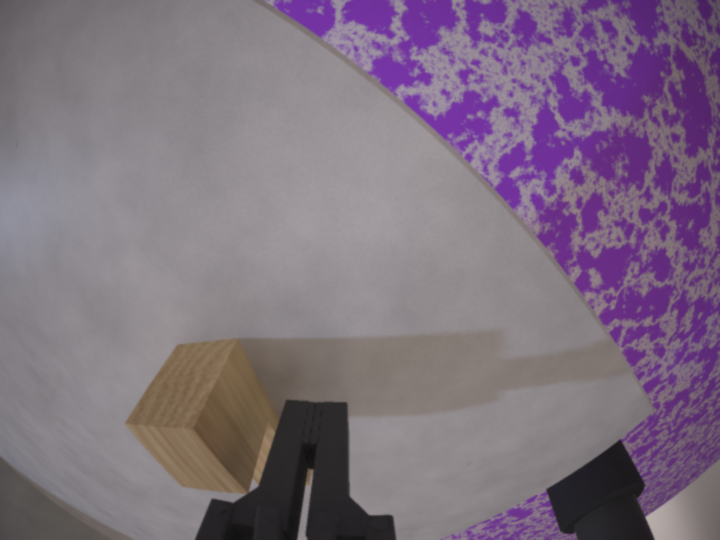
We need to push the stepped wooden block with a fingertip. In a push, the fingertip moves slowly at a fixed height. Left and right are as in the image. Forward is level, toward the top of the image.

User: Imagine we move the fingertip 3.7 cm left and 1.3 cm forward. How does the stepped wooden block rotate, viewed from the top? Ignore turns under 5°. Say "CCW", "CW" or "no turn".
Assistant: CCW

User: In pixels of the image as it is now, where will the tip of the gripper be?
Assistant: (220, 386)

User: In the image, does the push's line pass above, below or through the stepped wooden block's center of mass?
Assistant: Above it

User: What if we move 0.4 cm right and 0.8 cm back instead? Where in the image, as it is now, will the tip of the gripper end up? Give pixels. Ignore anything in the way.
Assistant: (329, 430)

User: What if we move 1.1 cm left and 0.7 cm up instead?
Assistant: (286, 427)

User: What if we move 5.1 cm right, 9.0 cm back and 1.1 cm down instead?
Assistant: (418, 493)
